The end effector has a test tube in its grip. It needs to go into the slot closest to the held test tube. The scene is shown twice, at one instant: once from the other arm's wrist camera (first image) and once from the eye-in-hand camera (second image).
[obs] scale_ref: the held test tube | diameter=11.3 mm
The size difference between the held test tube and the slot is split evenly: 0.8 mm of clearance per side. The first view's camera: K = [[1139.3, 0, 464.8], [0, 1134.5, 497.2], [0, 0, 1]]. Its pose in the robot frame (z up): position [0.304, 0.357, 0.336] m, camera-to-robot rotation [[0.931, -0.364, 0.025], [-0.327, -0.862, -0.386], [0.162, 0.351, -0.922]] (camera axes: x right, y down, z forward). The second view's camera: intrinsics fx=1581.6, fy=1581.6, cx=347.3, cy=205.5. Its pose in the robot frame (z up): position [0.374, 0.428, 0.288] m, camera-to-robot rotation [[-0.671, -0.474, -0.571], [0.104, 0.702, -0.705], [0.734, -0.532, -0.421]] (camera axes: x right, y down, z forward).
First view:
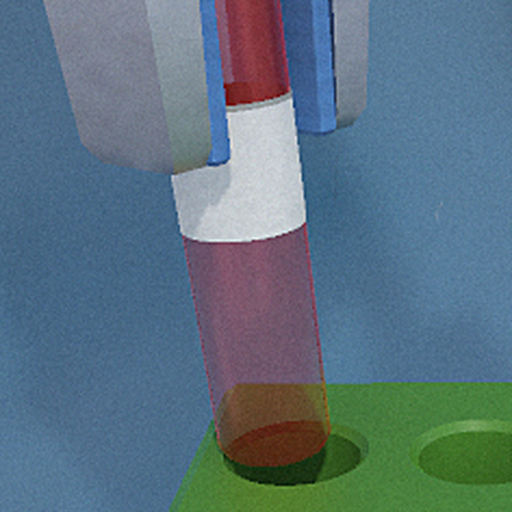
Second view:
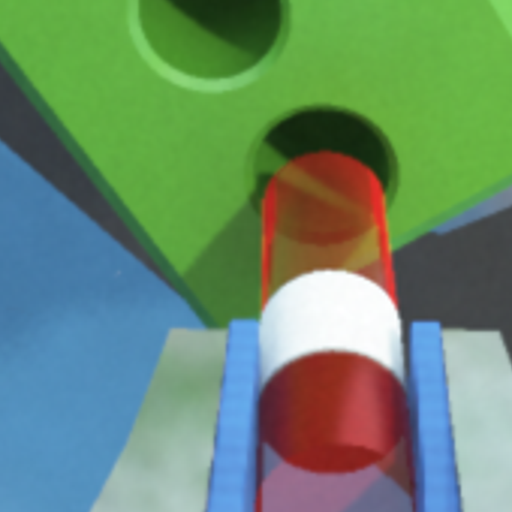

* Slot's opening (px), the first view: x=296, y=451
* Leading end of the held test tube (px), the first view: x=276, y=443
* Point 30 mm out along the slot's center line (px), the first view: x=268, y=146
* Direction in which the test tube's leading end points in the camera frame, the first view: [0.05, 0.87, 0.50]
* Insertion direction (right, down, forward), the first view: [0.01, 0.87, 0.49]
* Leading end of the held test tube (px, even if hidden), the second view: x=323, y=201
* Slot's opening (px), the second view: x=321, y=176
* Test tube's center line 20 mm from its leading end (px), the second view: x=328, y=314
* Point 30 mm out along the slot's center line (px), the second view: x=317, y=345
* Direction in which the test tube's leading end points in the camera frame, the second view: [-0.03, -0.47, 0.88]
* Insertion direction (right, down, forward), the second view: [0.00, -0.45, 0.89]
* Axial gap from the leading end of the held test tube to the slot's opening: 0.3 mm
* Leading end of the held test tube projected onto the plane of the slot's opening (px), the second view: x=323, y=200
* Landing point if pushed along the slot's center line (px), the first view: x=276, y=446

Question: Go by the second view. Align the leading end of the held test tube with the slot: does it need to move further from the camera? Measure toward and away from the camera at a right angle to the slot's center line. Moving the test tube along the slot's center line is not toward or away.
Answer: No

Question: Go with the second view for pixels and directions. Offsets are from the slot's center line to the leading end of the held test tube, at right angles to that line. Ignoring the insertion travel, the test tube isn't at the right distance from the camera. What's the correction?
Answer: Bring it closer to the camera.

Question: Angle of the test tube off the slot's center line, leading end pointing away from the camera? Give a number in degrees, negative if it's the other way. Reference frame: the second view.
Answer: -1.4

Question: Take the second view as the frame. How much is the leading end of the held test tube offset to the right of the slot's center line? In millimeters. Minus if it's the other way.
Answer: 0.3

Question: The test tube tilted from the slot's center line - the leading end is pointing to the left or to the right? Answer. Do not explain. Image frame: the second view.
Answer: Left

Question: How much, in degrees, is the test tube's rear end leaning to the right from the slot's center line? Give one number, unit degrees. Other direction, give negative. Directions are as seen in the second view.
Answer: 1.7

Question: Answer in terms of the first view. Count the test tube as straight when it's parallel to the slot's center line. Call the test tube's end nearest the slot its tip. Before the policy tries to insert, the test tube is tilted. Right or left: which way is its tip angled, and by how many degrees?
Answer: Right, 2.2 degrees

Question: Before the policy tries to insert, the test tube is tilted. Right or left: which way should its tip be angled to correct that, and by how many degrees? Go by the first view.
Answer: Left, 2.2 degrees
